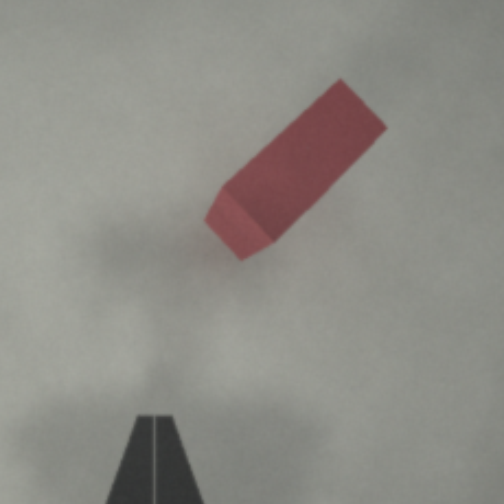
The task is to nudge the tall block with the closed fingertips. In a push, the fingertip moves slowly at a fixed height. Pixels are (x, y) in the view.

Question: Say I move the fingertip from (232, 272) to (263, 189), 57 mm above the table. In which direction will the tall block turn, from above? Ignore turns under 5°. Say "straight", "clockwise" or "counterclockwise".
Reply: clockwise
